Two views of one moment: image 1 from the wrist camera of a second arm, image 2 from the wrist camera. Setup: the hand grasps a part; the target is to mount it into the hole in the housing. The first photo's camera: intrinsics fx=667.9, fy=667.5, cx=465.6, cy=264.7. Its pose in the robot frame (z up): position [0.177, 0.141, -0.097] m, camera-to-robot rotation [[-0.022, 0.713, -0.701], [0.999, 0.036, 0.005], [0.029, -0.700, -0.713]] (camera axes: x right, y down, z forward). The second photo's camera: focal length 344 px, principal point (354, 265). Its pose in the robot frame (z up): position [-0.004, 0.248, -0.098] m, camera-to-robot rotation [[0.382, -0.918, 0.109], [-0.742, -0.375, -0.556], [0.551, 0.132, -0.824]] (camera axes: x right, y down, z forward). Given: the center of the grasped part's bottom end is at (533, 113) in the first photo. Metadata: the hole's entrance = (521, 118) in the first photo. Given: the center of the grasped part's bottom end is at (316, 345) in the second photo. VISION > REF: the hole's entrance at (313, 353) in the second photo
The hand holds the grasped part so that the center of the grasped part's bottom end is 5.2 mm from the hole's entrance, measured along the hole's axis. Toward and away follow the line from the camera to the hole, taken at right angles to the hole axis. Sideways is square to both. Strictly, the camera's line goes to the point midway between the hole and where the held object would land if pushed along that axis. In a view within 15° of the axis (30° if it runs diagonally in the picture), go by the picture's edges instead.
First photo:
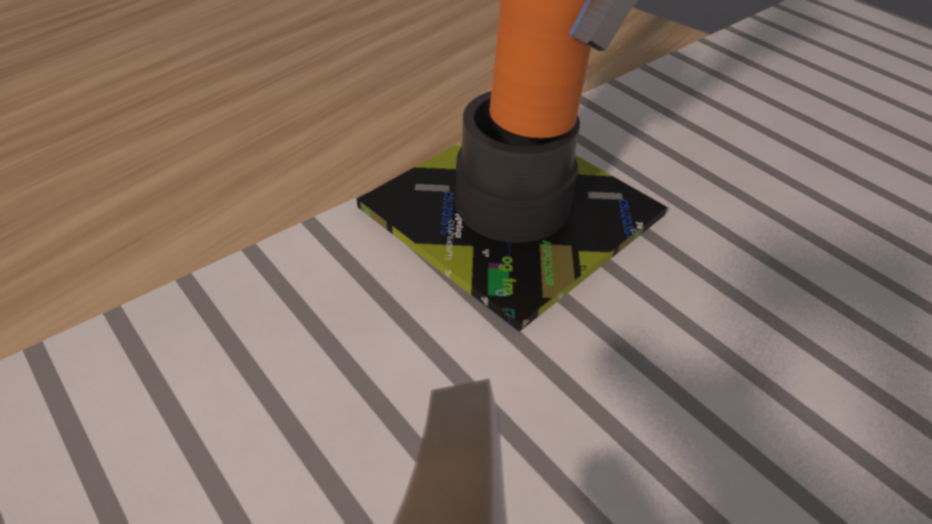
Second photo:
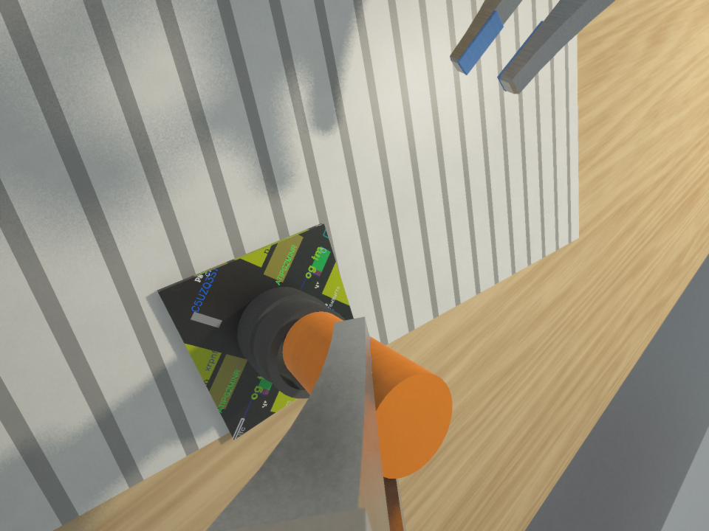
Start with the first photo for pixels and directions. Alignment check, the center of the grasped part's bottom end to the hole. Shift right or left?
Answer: left
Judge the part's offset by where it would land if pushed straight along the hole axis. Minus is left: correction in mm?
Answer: -4.0 mm
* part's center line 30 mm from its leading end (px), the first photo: (545, 31)
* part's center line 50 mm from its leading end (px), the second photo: (383, 401)
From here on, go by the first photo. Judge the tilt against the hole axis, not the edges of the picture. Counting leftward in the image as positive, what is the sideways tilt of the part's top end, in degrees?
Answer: -2°
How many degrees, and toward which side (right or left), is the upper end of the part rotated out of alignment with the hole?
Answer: 2° to the right
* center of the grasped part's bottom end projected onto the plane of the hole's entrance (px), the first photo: (531, 126)
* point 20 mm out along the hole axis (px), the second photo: (335, 370)
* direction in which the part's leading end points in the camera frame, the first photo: [-0.06, 0.72, 0.69]
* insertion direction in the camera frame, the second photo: [-0.55, -0.13, 0.82]
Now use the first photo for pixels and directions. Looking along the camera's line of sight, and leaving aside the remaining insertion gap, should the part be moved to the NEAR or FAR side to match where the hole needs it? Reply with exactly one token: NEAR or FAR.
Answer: FAR
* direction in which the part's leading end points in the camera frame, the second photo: [-0.51, -0.15, 0.85]
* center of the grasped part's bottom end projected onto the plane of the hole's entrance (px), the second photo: (311, 341)
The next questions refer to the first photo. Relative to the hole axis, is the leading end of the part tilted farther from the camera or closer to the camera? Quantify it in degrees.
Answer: closer, 2 deg
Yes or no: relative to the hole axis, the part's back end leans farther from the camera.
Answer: yes
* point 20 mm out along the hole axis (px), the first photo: (526, 68)
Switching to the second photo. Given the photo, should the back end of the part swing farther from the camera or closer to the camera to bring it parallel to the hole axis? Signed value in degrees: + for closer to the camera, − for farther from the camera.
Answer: -1
